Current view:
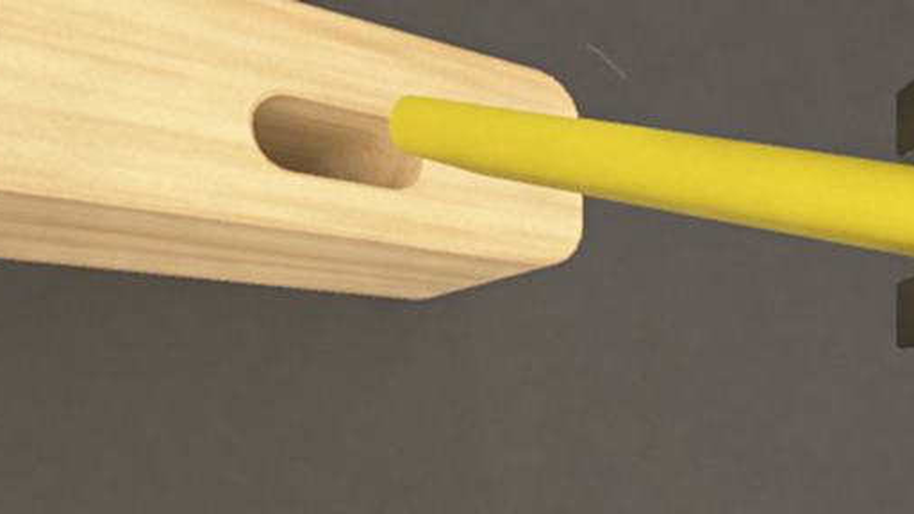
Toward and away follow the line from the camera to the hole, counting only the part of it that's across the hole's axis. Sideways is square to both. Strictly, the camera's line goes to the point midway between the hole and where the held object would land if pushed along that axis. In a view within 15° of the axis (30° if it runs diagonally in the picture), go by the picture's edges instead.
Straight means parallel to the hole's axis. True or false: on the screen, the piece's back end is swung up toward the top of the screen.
False
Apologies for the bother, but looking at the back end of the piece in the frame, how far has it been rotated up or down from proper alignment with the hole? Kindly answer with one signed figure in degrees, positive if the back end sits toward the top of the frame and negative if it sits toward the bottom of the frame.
-22°
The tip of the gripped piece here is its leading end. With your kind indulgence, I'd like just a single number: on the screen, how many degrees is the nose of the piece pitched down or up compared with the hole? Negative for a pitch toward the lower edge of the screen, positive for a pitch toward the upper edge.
+22°
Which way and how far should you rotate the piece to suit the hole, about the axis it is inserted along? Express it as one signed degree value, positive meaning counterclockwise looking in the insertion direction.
+2°
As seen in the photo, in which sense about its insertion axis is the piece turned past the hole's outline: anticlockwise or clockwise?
clockwise
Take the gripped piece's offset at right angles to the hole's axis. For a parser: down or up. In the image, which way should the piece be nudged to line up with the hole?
up
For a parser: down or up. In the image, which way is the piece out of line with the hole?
down
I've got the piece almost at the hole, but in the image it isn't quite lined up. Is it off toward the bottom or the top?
bottom
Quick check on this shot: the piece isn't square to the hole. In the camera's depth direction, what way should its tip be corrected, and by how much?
Away from the camera, 3°
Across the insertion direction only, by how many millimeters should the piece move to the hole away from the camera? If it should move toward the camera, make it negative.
-10.4 mm
